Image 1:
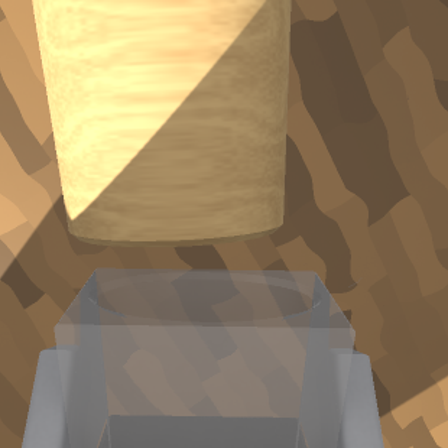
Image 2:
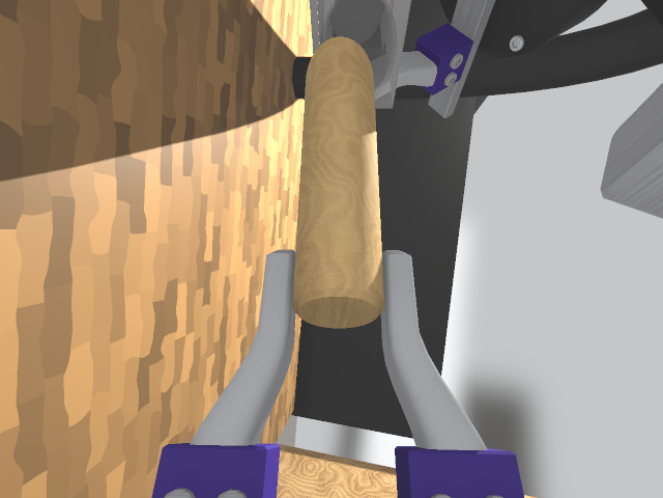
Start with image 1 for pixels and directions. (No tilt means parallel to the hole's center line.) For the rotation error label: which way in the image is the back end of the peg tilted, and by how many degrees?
Left, 2.8°
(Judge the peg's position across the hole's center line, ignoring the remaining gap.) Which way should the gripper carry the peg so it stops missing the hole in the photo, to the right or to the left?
It should carry it to the right.
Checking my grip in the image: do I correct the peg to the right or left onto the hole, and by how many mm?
Right, 4 mm
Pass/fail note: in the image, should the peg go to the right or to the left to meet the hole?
To the right
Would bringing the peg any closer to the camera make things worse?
No
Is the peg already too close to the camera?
No
